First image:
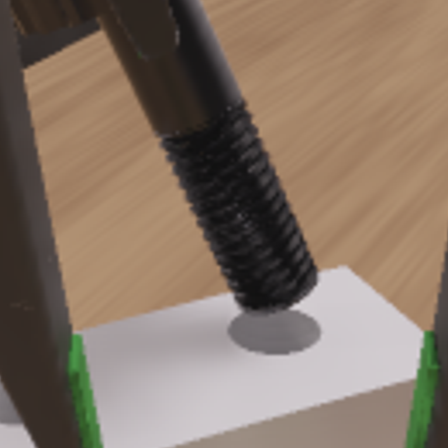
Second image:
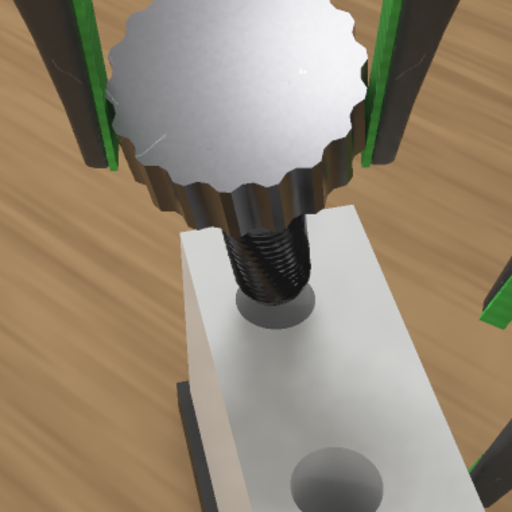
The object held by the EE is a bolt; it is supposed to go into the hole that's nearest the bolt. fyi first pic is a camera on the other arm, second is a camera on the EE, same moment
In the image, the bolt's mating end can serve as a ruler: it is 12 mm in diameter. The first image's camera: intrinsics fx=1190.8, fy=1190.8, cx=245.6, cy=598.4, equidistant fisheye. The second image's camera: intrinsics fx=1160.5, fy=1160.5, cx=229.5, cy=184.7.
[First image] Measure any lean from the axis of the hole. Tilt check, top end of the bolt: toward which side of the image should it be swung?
Right

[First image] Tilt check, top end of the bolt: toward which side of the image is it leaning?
Left
